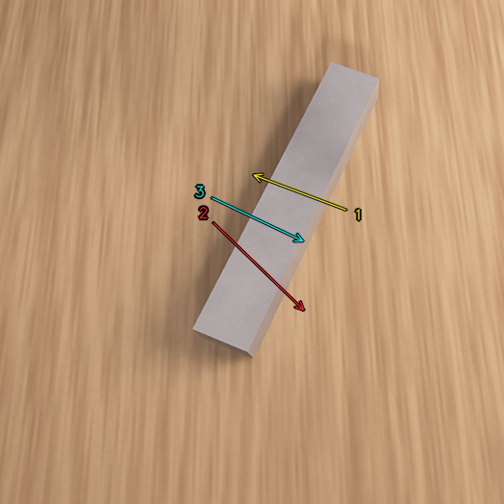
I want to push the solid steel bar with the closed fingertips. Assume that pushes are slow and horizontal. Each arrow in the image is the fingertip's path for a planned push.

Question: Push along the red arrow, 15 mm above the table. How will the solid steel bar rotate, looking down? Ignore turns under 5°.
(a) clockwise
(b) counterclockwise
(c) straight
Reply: b
